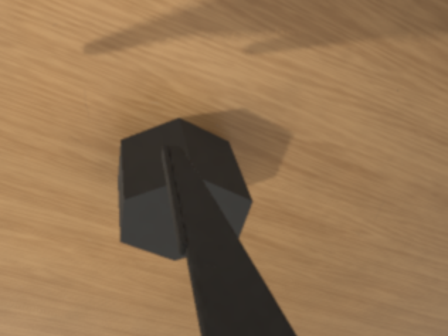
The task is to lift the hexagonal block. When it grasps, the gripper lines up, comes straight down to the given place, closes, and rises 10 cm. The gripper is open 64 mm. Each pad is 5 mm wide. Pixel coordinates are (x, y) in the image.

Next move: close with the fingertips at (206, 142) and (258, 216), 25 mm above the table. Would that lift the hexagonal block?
No
